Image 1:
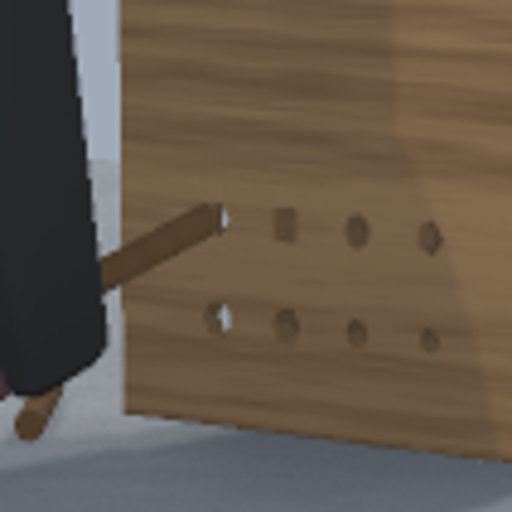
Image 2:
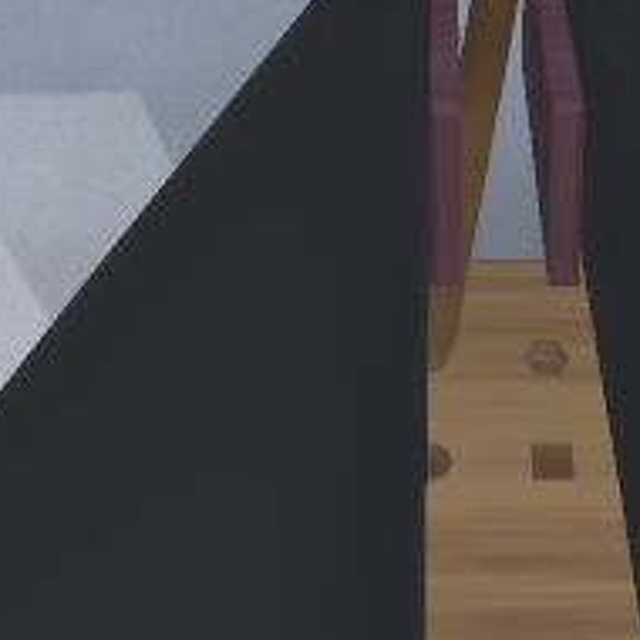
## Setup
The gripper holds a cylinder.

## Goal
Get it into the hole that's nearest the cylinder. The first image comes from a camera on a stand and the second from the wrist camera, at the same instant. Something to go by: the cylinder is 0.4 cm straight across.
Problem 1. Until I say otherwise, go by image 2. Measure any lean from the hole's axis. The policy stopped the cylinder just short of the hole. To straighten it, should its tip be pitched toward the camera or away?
Its tip should be pitched away from the camera.
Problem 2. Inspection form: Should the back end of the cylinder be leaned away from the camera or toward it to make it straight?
The back end should be leaned 21° toward the camera.
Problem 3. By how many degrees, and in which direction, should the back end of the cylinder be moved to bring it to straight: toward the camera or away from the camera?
21°, toward the camera
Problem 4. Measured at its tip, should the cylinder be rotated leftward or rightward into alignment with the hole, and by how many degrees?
Rightward, 9°
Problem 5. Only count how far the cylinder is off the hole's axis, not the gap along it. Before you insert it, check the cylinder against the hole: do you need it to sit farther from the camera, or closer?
Farther
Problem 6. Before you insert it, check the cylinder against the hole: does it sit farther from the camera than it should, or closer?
Closer
